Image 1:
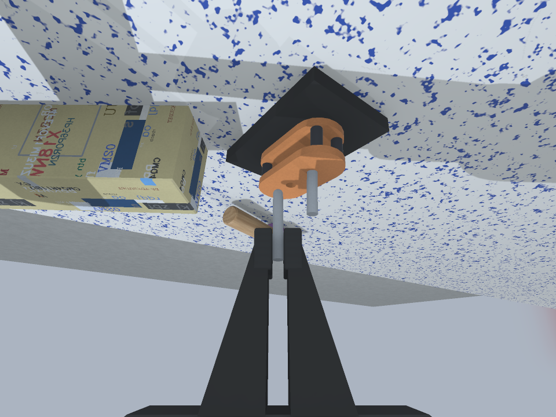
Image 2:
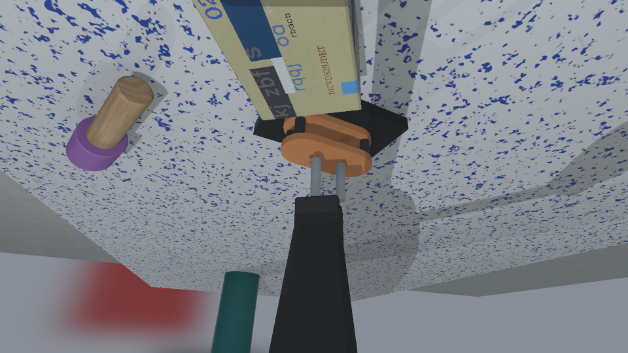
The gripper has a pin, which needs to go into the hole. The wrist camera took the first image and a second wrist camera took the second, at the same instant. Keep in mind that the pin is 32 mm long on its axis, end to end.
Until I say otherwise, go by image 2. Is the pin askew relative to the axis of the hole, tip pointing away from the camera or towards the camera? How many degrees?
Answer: towards, 2.2 degrees
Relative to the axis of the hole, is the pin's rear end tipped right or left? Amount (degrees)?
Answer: right, 2.3 degrees
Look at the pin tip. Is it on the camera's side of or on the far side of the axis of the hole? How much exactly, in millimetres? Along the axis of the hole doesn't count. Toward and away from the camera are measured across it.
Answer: camera's side, 6.1 mm
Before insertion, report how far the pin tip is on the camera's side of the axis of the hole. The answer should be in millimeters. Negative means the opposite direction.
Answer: 6.1
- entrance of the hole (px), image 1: (290, 185)
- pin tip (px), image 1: (278, 189)
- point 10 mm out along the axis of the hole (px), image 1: (290, 204)
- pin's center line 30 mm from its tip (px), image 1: (278, 254)
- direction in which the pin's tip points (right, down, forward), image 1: [0.00, -0.90, 0.44]
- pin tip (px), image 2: (315, 156)
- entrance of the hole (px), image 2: (314, 157)
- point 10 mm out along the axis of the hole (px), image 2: (313, 175)
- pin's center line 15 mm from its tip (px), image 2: (315, 187)
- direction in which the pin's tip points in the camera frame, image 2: [0.00, -0.90, 0.44]
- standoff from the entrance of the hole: 3.7 mm
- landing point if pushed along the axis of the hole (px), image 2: (316, 150)
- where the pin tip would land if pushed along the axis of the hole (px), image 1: (278, 182)
